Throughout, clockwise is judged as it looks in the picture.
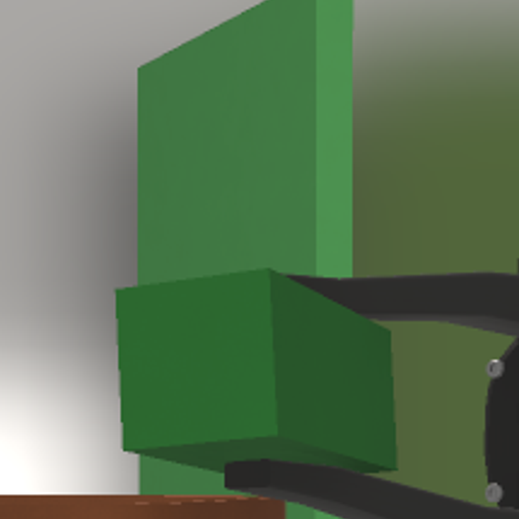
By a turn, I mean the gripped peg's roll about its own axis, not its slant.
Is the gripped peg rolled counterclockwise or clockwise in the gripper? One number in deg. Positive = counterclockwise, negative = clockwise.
4
